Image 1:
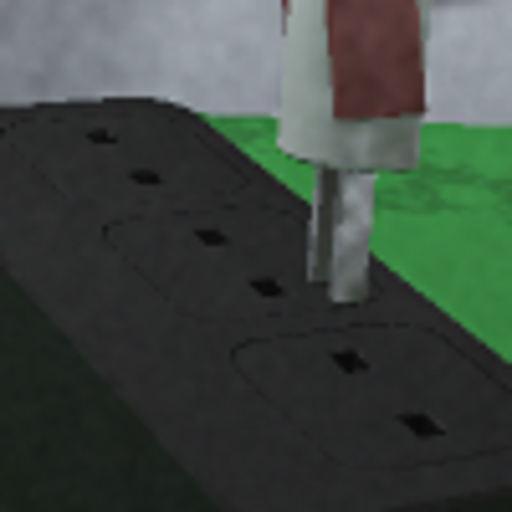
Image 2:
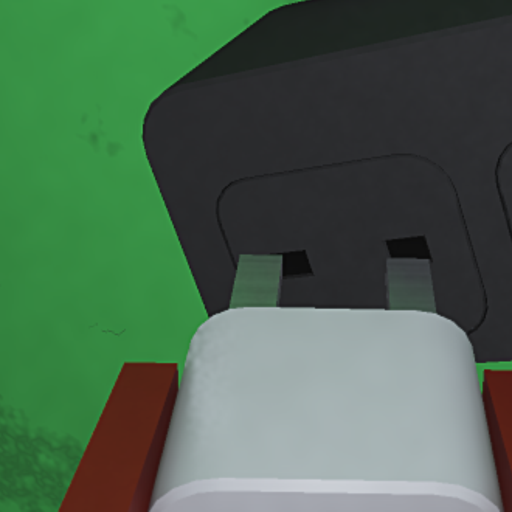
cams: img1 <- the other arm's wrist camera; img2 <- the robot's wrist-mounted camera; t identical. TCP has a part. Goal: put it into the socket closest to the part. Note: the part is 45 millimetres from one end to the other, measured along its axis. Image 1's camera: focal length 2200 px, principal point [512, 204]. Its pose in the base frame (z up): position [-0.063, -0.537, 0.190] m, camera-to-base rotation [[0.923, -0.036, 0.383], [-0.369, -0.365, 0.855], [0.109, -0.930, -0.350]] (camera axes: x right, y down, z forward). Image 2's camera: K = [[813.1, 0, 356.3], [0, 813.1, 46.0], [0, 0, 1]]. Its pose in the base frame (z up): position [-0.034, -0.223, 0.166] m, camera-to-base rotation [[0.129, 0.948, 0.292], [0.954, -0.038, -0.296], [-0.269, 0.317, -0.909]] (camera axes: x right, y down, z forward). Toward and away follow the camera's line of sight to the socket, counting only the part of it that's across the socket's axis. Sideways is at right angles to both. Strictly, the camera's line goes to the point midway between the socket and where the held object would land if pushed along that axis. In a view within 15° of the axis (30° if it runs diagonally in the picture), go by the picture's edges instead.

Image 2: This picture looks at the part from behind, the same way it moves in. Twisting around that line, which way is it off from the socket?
Clockwise.
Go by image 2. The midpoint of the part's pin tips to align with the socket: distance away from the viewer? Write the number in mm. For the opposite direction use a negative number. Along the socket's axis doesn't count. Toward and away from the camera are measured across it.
8.8
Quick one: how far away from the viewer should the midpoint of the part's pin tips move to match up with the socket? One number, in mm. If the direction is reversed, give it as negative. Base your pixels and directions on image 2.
8.8
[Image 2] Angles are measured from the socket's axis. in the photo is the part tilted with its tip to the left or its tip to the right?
left
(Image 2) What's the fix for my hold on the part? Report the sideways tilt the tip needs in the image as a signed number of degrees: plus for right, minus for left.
16°
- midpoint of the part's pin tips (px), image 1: [333, 292]
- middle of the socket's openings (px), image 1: [386, 391]
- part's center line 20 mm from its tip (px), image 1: [345, 153]
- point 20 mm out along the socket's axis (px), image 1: [398, 264]
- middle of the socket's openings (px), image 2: [347, 258]
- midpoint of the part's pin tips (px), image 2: [334, 265]
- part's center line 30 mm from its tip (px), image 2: [329, 426]
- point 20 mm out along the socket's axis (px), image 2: [309, 332]
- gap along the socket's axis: 14.6 mm
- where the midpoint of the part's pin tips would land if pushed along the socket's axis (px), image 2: [359, 216]
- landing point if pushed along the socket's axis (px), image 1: [325, 385]
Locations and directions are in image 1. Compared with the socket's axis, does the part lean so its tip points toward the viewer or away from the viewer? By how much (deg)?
toward, 16°
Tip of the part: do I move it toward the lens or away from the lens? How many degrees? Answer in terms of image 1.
Away from the lens, 16°
